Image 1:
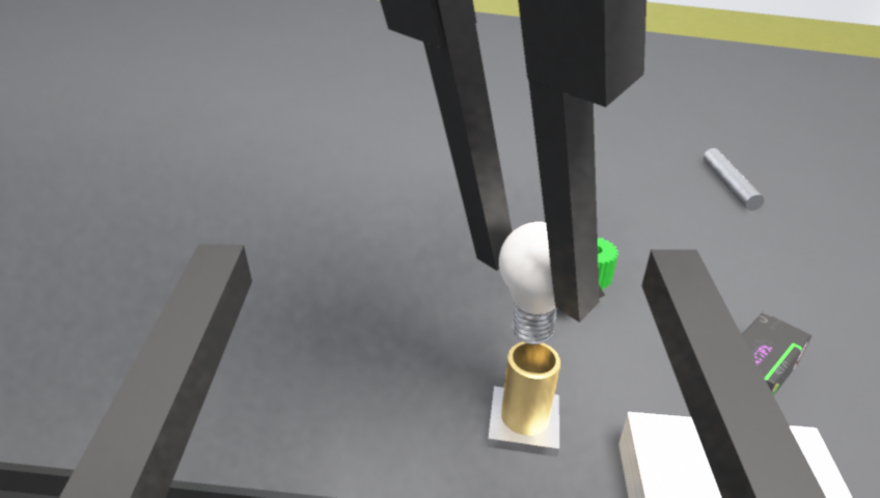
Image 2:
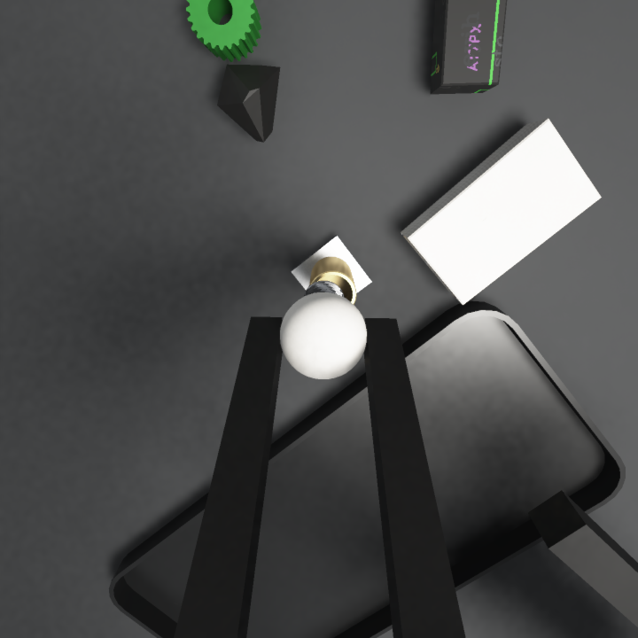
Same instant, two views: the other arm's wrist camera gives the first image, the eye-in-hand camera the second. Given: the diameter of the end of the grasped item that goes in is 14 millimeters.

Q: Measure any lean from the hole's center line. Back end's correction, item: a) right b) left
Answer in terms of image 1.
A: a
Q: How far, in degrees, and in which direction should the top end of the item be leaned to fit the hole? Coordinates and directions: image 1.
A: 3° to the right
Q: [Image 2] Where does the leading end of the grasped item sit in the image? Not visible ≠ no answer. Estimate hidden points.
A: (324, 298)
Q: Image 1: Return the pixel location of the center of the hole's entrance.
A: (534, 358)
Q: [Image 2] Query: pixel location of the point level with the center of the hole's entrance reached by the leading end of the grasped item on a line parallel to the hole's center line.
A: (324, 291)
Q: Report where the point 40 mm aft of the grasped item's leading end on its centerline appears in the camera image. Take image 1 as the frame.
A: (541, 233)
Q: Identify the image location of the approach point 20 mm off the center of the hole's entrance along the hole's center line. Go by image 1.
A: (541, 312)
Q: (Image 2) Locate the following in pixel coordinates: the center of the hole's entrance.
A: (332, 294)
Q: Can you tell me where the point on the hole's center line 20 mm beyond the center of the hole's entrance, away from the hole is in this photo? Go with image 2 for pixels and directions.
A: (333, 311)
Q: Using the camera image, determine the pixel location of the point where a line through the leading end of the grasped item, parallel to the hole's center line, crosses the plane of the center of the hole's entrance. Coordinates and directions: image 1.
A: (529, 351)
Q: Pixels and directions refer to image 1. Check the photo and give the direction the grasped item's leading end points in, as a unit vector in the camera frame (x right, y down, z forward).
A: [0.03, 0.79, 0.61]
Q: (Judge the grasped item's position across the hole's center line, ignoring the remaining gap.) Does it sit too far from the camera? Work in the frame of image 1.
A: Yes.
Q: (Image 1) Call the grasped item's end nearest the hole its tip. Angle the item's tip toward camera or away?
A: toward
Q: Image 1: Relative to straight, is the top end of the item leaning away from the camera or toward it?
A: It leans 4 degrees toward the camera.
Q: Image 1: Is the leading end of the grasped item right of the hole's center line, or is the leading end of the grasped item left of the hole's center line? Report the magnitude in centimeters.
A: left, 0.2 cm
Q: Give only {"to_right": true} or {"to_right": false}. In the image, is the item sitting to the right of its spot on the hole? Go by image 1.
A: {"to_right": false}
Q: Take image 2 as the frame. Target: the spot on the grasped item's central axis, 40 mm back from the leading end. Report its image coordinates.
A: (322, 353)
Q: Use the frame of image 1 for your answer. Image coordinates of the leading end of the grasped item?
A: (532, 330)
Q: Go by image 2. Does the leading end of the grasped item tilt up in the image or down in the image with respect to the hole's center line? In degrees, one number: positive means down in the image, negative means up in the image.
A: -5
